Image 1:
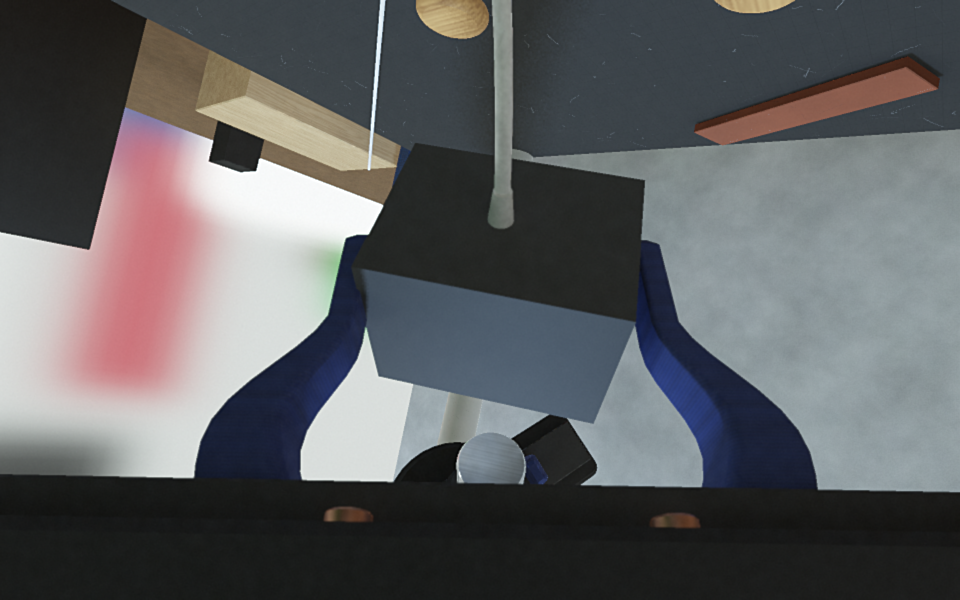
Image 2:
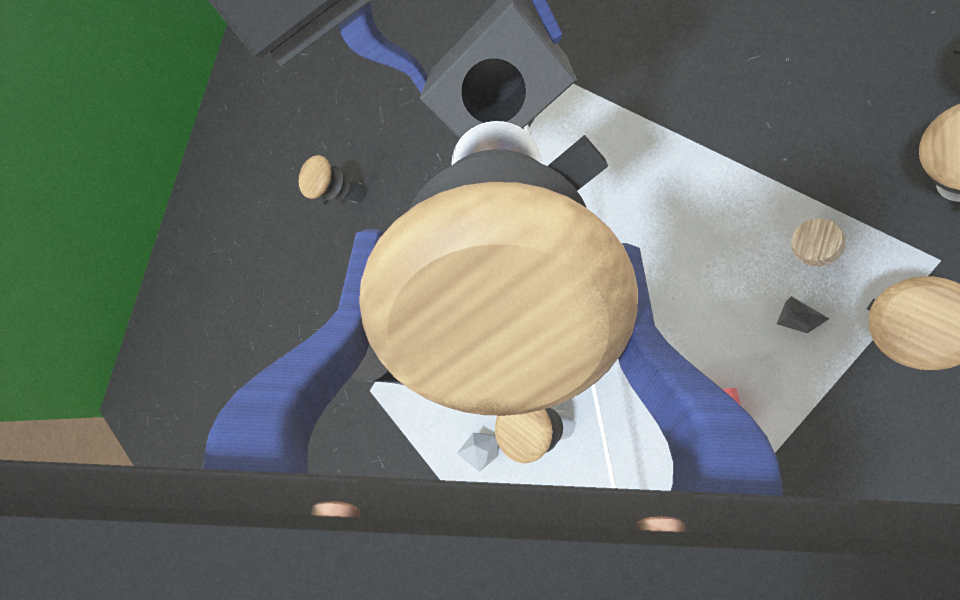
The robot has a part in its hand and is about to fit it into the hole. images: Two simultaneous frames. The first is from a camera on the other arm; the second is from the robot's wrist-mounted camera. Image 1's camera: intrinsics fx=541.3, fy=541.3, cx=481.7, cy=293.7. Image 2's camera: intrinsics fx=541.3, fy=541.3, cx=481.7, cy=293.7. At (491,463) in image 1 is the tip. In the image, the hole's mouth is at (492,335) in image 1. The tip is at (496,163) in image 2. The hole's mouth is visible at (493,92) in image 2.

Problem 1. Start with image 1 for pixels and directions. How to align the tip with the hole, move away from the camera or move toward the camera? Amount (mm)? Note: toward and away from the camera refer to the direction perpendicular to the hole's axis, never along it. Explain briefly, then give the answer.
Image 1: tip at (491,463), hole at (492,335)
Image 2: tip at (496,163), hole at (493,92)
Let g be the gap along the axis, d the offset away from image 1's camera, and s the offset to the right in image 1
s ≈ 2.3 mm
In image 1 it looks 38.8 mm out along the axis: 0.57 g - 0.82 d + 0.01 s = 38.8
In image 2 it looks 15.8 mm out along the axis: 0.28 g + 0.79 d - 0.55 s = 15.8
Solving: g = 65.6 mm, d = -1.7 mm
Answer: away, 1.7 mm
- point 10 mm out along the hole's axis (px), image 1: (491,360)
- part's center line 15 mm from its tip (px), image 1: (489,481)
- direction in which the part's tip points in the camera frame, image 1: [0.02, -0.63, -0.77]
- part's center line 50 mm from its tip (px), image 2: (497,287)
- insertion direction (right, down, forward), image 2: [0.02, -0.60, 0.80]
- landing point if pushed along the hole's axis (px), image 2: (495,83)
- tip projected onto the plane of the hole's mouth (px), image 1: (502,343)
